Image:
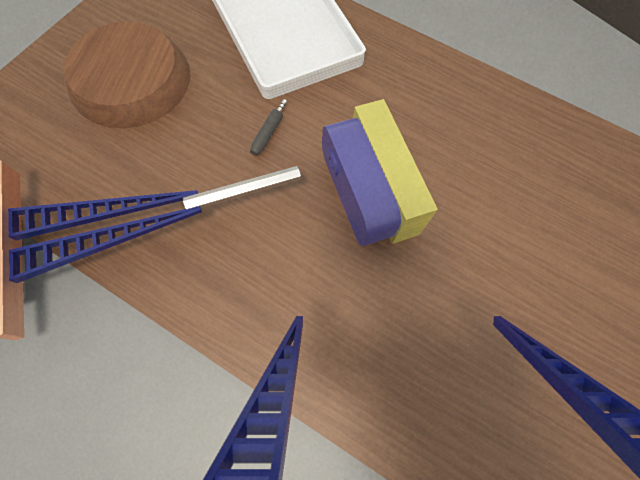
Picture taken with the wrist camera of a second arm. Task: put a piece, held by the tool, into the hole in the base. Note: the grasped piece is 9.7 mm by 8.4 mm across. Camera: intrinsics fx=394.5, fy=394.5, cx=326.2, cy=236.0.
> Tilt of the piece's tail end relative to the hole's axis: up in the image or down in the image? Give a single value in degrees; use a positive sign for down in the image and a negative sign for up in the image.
0
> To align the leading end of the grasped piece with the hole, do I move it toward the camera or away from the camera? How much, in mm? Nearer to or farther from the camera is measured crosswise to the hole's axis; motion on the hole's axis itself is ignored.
Unclear from this view: probably between 4.0 mm toward and 11.0 mm away. I'd look again from closer, or from another side.
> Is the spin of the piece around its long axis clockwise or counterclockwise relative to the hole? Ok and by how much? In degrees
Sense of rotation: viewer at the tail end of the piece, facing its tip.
Hard to tell from this view: probably between 15° clockwise and 18° counterclockwise. A closer look or another angle would help.
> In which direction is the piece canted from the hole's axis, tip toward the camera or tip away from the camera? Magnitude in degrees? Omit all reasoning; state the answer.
0°
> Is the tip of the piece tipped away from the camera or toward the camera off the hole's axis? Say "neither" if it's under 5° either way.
neither
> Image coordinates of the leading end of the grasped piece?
[299, 172]
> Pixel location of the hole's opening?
[331, 163]
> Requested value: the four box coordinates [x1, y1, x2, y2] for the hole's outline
[328, 156, 333, 170]
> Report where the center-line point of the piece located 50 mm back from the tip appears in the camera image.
[228, 192]
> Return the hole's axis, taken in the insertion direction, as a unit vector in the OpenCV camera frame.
[0.94, -0.30, 0.15]
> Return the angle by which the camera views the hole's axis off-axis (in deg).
78°
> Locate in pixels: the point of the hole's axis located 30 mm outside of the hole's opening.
[290, 175]
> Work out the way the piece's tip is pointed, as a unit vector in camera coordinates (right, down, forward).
[0.94, -0.29, 0.15]
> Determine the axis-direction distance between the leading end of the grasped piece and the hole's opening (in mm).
23.2 mm
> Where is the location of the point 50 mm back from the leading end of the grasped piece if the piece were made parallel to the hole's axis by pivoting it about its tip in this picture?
[229, 193]
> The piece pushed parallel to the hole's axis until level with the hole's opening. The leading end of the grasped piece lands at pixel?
[331, 163]
